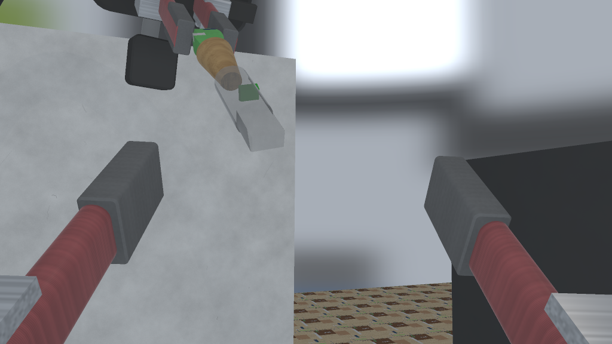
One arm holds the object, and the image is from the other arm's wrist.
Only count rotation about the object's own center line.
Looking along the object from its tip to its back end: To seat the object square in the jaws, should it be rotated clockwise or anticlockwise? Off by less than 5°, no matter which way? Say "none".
Clockwise
